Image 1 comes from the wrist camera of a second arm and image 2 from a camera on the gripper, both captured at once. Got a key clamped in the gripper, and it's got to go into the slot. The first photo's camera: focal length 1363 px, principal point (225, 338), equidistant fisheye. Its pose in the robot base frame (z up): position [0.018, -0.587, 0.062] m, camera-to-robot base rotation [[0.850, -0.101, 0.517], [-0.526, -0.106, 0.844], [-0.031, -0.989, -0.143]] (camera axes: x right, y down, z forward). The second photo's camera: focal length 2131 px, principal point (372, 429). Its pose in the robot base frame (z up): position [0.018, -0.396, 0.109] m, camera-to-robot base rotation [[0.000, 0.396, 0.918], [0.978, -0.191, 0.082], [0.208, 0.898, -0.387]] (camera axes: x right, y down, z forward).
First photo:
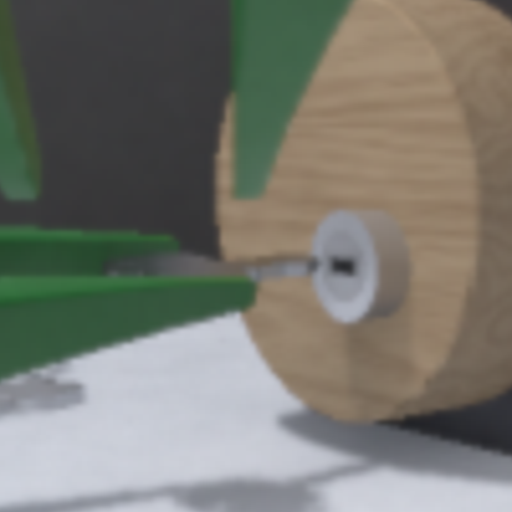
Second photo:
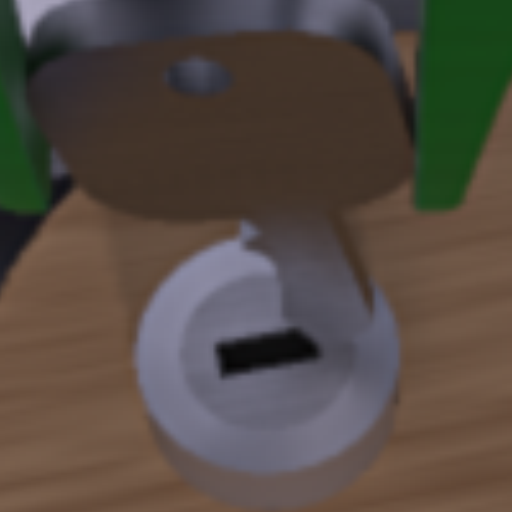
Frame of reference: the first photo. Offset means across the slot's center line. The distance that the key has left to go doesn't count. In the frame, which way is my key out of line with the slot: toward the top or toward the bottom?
top

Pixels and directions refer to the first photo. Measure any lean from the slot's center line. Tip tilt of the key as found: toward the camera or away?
As found, the tip is tilted 10° away from the camera.

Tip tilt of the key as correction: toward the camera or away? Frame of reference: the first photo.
As correction, the tip should be tilted 10° toward the camera.

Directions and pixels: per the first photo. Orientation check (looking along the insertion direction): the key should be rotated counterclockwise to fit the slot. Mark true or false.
True

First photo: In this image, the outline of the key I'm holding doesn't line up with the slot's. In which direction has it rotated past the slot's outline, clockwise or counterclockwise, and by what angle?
Clockwise, 12°.

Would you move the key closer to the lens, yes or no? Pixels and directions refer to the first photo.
Yes
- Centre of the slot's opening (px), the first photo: (342, 266)
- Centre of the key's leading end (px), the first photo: (314, 263)
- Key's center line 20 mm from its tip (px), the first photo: (234, 274)
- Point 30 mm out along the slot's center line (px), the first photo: (200, 279)
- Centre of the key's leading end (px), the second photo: (333, 328)
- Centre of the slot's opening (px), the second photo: (267, 351)
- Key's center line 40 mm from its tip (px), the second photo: (197, 47)
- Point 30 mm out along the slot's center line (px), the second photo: (246, 147)
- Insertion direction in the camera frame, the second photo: [0.00, 0.40, 0.92]
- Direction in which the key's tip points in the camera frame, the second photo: [0.18, 0.37, 0.91]
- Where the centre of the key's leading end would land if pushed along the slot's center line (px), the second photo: (334, 343)
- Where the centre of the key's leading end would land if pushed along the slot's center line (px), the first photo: (326, 262)
